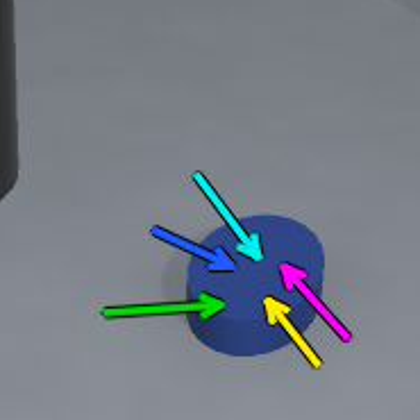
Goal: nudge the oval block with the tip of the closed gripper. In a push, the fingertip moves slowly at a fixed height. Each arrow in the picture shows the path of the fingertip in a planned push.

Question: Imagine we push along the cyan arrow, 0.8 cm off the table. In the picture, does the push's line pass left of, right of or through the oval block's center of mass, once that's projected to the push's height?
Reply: Right of it

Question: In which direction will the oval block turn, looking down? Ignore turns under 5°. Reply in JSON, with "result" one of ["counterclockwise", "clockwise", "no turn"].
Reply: {"result": "clockwise"}
